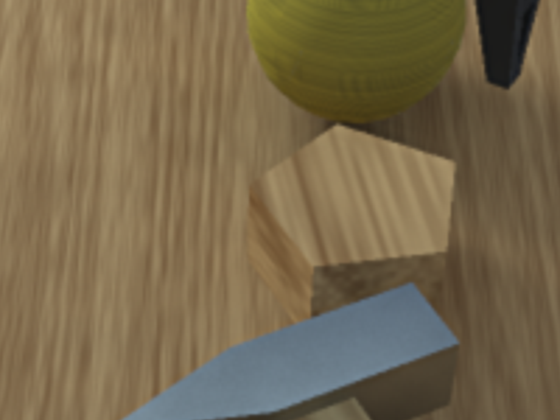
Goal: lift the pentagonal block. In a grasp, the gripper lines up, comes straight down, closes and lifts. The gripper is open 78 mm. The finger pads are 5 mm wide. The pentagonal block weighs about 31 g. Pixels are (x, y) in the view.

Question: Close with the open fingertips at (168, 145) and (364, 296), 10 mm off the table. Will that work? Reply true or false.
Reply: false
